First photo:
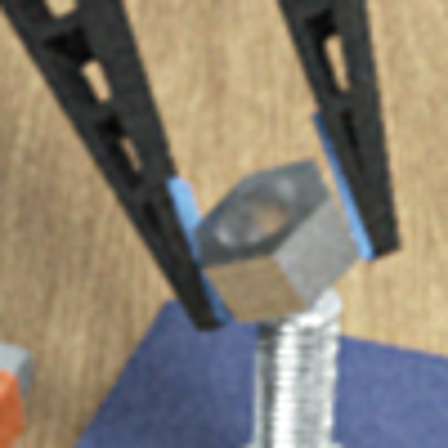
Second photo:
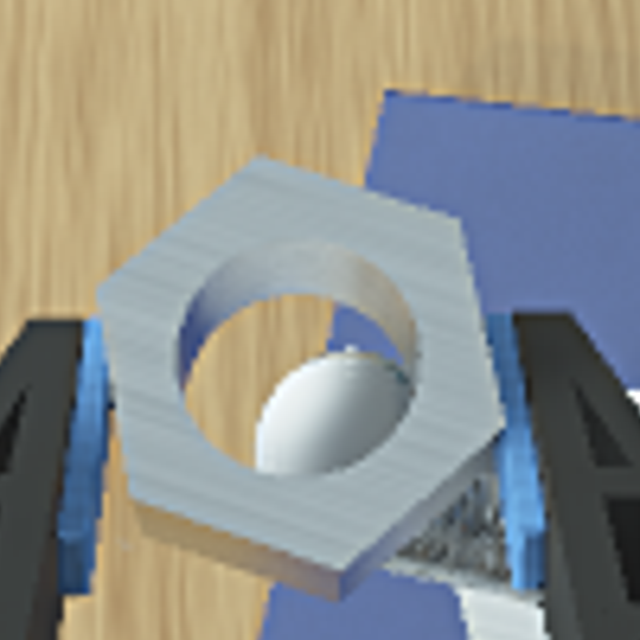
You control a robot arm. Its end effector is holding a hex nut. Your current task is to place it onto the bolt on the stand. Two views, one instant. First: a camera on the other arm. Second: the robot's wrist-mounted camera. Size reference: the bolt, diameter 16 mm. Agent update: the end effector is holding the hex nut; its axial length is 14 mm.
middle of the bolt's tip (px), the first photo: (299, 297)
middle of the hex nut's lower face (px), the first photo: (294, 269)
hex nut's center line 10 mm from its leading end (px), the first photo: (268, 227)
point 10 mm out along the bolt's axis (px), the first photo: (301, 251)
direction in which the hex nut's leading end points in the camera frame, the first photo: [0.44, 0.60, 0.67]
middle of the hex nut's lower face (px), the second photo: (299, 404)
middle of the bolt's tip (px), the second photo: (336, 449)
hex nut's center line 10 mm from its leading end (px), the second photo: (298, 369)
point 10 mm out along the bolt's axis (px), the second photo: (269, 429)
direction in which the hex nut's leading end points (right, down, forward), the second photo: [0.00, 0.37, 0.93]
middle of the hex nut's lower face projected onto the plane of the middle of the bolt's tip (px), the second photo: (349, 420)
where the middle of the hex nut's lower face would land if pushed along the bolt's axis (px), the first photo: (293, 303)
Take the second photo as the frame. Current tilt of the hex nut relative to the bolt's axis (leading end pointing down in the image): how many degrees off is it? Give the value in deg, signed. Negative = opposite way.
13
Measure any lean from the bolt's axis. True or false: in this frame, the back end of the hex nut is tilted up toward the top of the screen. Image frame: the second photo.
True
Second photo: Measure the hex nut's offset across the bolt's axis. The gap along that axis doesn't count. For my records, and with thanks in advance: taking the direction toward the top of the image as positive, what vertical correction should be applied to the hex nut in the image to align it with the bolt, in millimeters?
-2.4 mm
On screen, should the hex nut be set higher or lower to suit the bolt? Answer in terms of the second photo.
lower
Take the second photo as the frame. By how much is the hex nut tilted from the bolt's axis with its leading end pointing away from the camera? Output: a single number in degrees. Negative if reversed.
27
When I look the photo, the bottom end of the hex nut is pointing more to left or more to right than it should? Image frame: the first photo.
right
